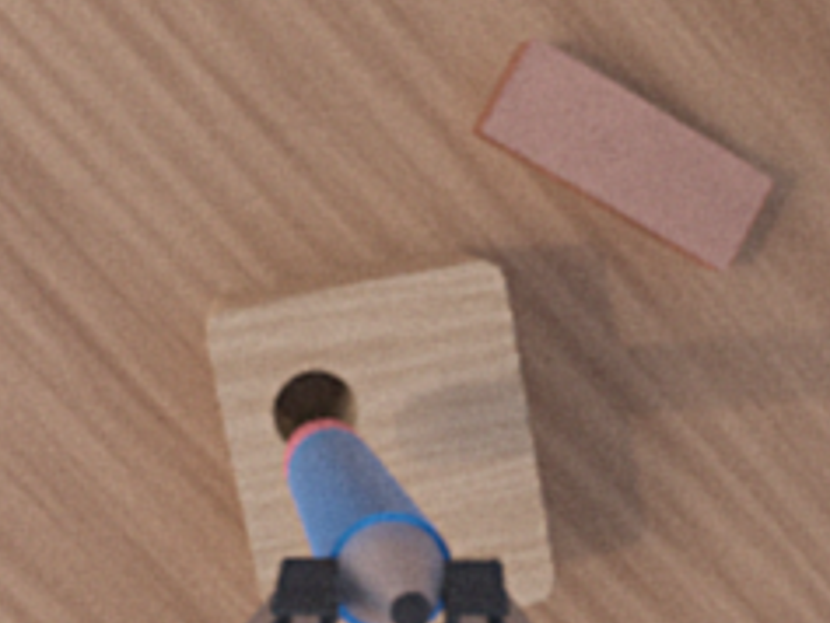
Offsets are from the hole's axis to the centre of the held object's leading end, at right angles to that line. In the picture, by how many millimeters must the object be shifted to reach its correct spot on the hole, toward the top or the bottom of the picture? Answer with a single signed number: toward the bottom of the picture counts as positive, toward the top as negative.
-4.8 mm
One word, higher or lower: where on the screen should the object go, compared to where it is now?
higher
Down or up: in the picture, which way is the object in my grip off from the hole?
down
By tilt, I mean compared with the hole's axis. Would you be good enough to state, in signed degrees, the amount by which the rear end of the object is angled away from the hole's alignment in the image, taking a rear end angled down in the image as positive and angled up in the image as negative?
-2.9°
